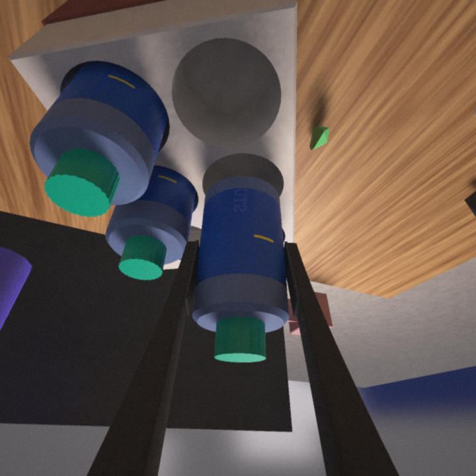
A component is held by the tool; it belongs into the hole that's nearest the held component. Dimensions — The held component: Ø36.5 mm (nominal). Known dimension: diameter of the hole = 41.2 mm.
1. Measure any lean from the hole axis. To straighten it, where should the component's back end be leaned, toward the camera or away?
It should be leaned toward the camera.
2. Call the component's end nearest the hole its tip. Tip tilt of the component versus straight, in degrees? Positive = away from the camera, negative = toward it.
-4.0°
